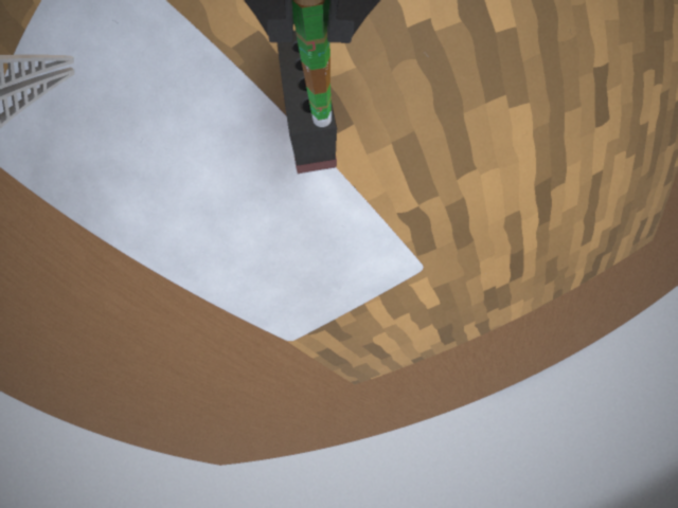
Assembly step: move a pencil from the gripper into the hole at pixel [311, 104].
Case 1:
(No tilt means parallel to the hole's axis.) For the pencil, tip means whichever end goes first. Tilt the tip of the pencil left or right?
Left
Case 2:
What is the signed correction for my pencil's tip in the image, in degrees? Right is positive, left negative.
-2°
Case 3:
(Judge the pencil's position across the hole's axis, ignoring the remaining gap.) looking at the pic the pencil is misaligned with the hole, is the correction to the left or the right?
to the left
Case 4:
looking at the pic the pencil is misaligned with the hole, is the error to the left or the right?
to the right
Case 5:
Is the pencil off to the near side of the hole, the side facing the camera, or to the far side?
near
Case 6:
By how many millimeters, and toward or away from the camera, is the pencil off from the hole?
19 mm toward the camera.
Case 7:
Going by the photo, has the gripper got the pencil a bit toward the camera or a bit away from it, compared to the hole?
A bit toward the camera, 19 mm.
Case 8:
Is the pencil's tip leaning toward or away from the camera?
It's leaning away from the camera.
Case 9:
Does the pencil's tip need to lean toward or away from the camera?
It needs to lean toward the camera.
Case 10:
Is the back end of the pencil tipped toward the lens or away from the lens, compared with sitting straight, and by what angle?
Toward the lens, 13°
